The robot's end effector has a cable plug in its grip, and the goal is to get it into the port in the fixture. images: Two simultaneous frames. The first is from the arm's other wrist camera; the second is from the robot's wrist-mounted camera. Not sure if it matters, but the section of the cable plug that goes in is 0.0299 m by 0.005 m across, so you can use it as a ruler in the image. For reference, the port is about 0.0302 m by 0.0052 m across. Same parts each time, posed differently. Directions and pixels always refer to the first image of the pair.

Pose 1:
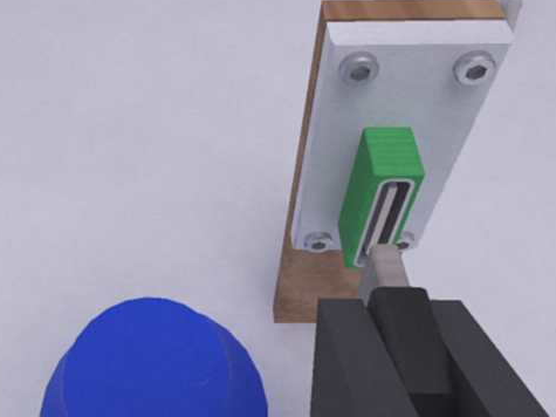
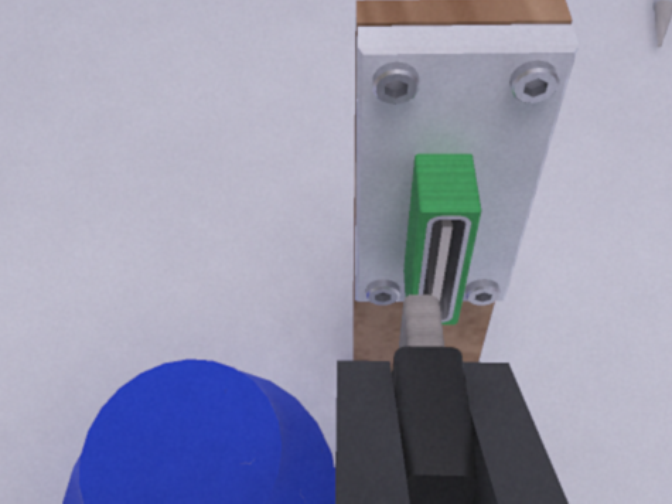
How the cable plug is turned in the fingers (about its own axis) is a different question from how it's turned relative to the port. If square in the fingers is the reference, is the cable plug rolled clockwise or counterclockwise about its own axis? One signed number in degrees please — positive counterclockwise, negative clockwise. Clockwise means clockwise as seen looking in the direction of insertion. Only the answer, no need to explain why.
0
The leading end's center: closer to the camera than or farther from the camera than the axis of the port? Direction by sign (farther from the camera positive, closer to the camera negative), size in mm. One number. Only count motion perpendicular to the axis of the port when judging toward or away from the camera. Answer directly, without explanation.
-3.2
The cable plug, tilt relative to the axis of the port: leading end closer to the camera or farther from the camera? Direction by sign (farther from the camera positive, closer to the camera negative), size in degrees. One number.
8
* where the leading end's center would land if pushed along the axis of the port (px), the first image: (354, 222)
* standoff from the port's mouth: 16.4 mm

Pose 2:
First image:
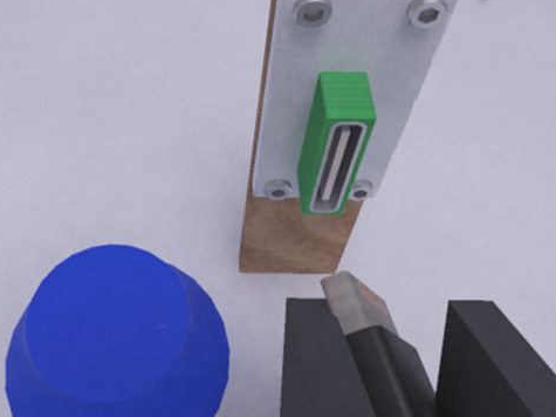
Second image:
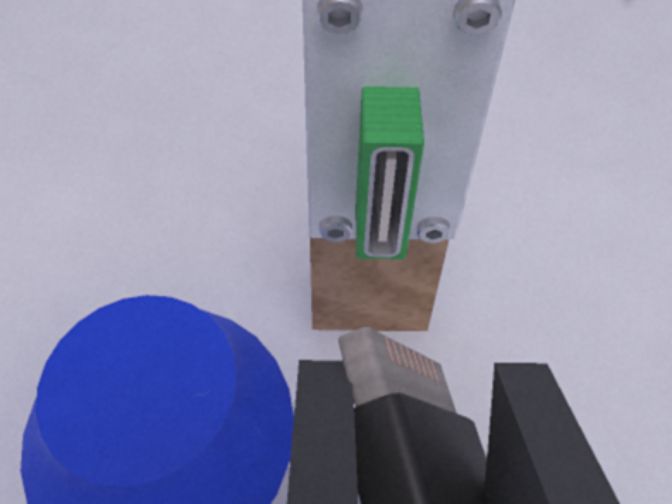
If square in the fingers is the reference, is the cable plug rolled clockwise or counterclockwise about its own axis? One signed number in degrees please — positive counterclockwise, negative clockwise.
28
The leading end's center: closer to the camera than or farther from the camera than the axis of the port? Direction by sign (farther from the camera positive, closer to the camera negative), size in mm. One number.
0.0
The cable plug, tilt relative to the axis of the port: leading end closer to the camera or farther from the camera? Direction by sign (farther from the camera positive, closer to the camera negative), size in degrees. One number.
-10
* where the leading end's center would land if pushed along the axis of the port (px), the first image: (335, 171)
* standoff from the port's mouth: 26.4 mm
